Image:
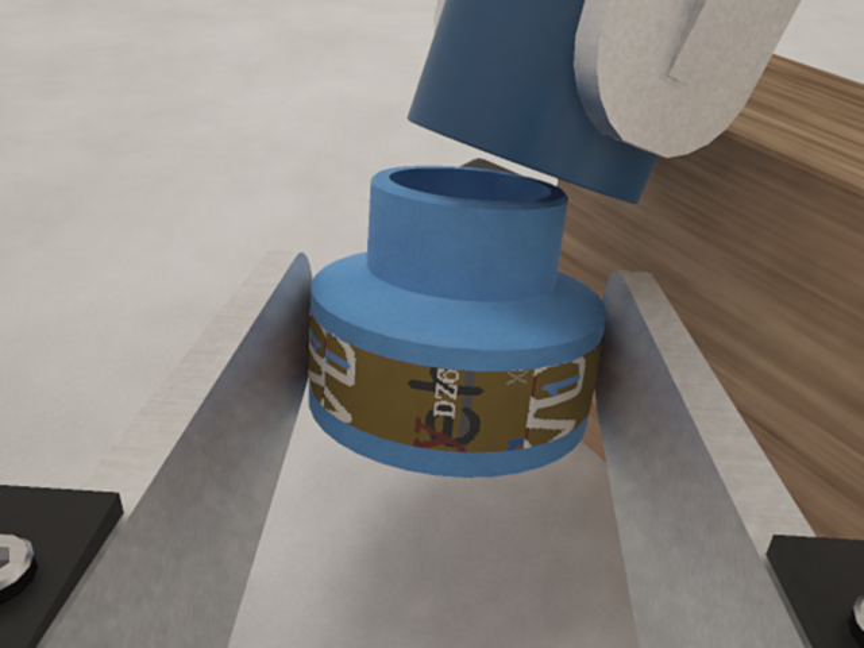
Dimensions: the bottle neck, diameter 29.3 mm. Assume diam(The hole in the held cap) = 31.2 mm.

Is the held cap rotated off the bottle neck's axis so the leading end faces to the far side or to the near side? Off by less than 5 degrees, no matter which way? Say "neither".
Near side
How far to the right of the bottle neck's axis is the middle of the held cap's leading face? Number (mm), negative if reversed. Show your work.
Leading end at (521, 161), bottle neck at (469, 182)
Gap along the axis ≈ 4.6 mm
Pushed straight on, it lands at (517, 194)
Its miss has a component of 48.5 px right
Scale that way ≈ 6.91 px/mm
Offset = 48.5 / 6.91 = 7.0 mm
=> 7.0
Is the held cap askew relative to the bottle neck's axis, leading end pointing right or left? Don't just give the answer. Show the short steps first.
Leading end at (521, 161)
20 mm back along its center line: (576, 15)
If it were straight, that would be at (540, 6)
The difference has a component of 37.2 px right
At about 7.67 px/mm, that's 37.2 / 7.67 = 4.9 mm
Its tail end leans asin(4.9 / 20) = 14° that way, so its leading end points left
=> Left
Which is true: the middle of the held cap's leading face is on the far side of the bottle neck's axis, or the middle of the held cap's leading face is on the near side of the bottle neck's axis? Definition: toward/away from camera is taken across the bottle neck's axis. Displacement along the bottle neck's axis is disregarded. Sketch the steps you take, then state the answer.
Leading end at (521, 161), bottle neck at (469, 182)
Gap along the axis ≈ 4.6 mm
Pushed straight on, it lands at (517, 194)
Its miss has a component of 6.1 px to the near side
Scale that way ≈ 1.28 px/mm
Offset = 6.1 / 1.28 = 4.8 mm
=> Near side
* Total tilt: 15 degrees
